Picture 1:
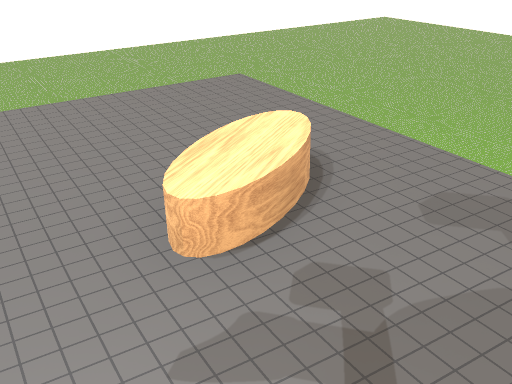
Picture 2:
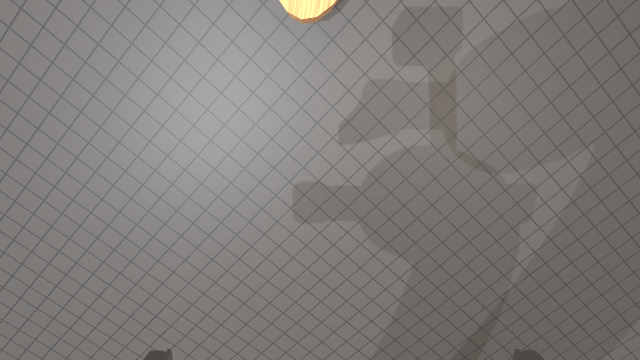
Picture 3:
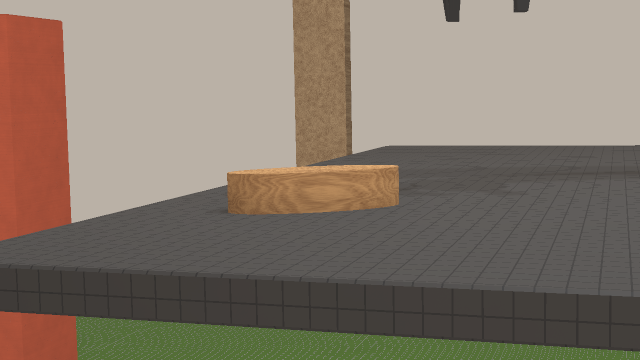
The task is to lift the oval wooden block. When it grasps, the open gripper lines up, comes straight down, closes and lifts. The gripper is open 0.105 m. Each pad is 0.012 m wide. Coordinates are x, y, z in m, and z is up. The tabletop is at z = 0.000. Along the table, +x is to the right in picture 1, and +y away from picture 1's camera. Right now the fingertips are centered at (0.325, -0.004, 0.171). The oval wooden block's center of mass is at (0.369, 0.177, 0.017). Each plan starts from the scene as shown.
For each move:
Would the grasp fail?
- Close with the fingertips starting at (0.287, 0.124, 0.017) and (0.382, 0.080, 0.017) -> Yes.
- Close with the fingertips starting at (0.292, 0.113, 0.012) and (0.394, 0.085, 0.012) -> Yes.
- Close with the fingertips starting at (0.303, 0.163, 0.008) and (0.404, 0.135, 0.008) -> No.
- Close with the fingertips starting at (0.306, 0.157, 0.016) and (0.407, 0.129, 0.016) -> No.
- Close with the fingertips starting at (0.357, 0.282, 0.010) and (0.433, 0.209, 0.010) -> Yes.
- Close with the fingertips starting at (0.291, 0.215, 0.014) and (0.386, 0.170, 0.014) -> Yes.
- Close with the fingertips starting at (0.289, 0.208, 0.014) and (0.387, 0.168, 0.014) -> Yes.
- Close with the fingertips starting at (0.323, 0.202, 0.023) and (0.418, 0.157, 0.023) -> No.
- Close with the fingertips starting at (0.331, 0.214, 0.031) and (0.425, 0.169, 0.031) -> No.
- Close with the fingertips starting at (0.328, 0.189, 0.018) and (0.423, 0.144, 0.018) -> No.
